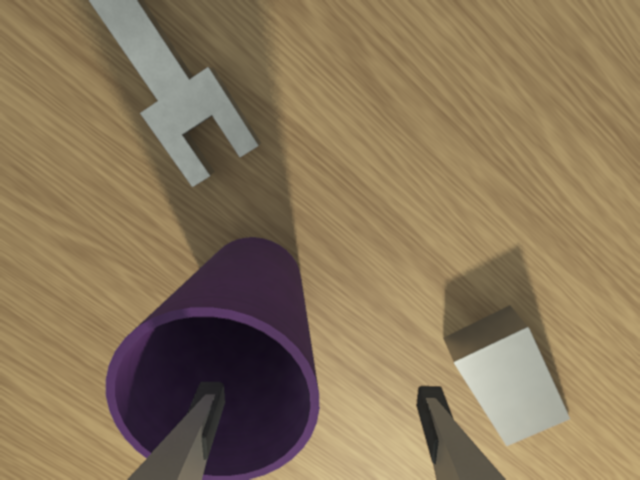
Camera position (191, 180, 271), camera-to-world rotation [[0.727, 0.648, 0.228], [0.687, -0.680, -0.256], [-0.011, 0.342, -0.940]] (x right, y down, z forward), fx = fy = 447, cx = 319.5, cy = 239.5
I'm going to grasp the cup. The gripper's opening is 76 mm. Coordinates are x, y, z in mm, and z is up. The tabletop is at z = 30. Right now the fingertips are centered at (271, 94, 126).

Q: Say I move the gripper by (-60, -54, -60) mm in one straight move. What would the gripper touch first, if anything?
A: The cup

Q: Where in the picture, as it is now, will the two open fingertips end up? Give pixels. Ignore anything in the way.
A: (93, 312) and (238, 314)
